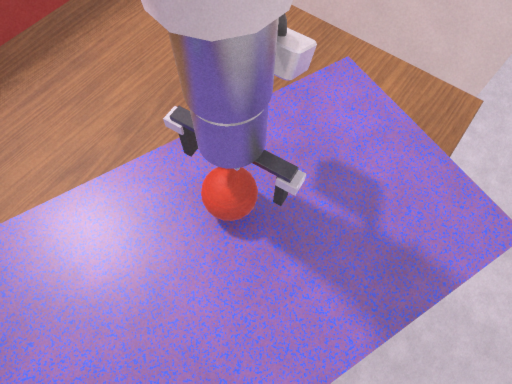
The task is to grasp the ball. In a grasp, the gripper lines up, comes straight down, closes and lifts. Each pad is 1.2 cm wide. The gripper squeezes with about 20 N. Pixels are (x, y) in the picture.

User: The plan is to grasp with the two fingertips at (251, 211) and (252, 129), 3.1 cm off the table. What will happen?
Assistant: A finger hits the ball on the way in.
